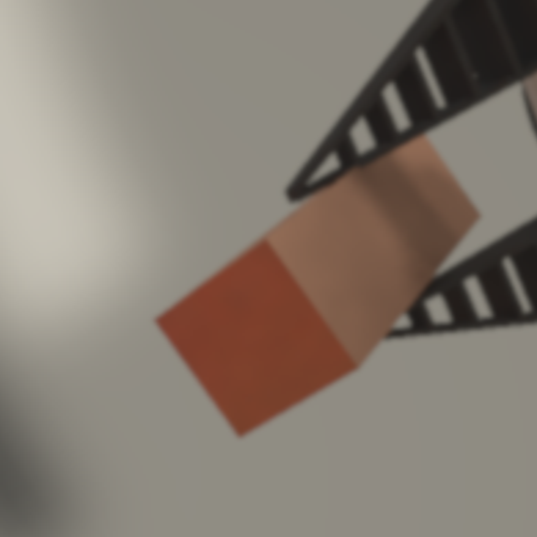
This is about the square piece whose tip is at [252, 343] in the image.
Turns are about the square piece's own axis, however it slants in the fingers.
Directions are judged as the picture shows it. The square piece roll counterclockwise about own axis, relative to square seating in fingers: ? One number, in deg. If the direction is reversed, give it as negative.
+12
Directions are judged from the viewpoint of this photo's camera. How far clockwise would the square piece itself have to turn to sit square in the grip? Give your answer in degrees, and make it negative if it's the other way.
+12
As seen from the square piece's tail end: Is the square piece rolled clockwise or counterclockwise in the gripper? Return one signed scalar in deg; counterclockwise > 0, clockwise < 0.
-12
